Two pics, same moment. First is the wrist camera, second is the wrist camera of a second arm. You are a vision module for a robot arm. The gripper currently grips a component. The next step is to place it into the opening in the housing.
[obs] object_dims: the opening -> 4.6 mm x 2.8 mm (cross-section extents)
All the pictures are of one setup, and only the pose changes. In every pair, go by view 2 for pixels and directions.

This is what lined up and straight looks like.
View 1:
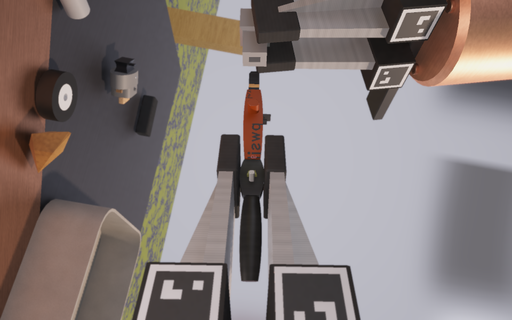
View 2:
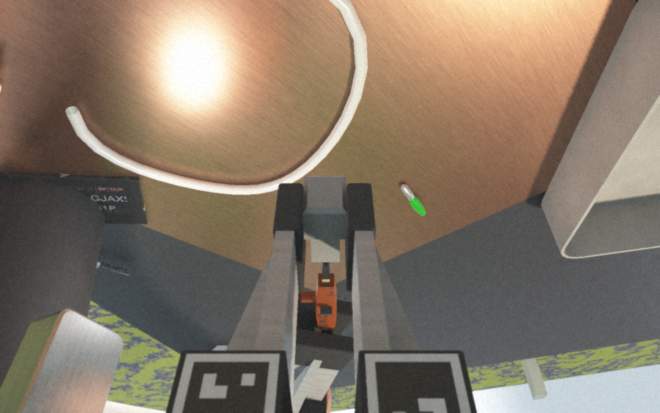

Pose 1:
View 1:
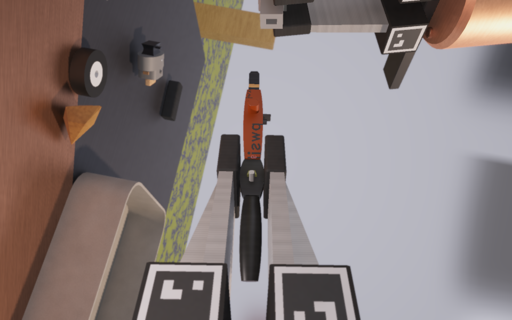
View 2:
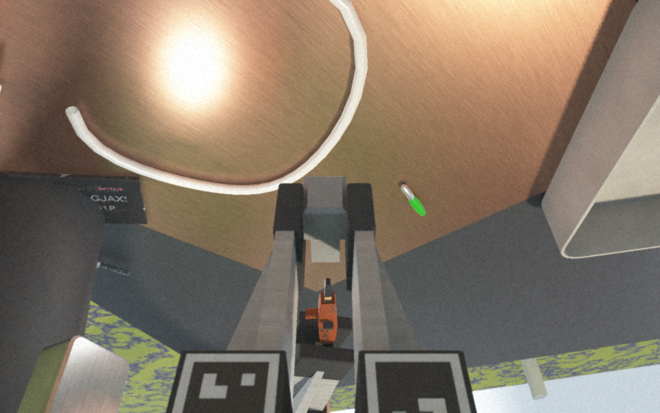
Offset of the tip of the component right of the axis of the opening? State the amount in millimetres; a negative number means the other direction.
1
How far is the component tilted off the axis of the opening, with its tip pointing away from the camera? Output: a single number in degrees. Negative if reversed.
2.2
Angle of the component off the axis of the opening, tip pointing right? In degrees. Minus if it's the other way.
0.6
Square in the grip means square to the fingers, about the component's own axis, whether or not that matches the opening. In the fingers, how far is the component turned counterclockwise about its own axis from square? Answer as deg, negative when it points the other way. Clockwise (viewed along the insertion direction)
0.0
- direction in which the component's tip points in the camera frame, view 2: [0.01, -0.68, -0.73]
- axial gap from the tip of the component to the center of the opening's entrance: 27 mm

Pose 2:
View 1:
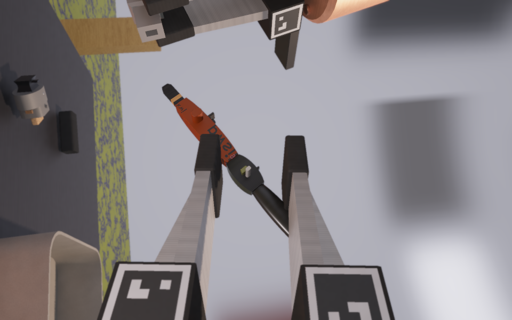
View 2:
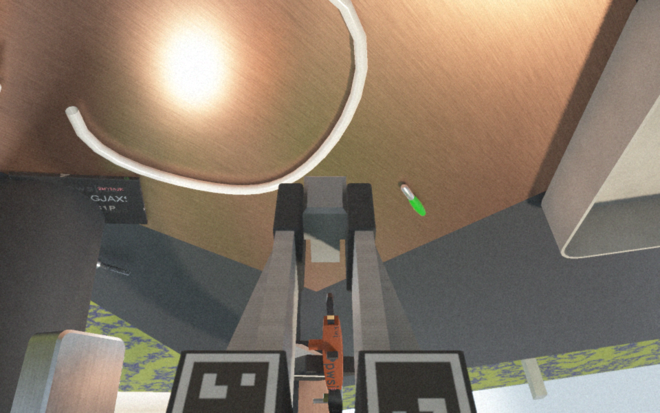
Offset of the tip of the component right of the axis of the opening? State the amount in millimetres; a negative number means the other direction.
1
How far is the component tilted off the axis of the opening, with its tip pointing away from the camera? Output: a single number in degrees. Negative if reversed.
24.0
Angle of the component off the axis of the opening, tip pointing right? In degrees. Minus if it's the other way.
-2.5
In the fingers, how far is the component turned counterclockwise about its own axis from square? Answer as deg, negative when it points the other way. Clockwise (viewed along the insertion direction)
-2.3
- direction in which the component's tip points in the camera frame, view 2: [-0.05, -0.90, -0.43]
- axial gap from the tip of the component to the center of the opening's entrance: 26 mm
